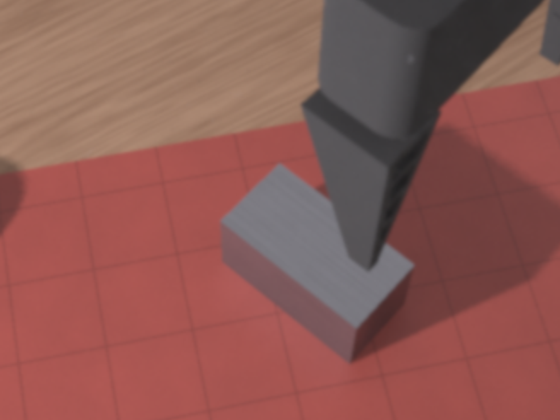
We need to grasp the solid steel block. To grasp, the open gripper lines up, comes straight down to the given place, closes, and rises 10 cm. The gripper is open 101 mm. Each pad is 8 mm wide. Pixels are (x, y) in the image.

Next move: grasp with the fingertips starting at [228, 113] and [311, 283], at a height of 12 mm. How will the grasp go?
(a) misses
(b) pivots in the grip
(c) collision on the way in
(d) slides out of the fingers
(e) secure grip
c
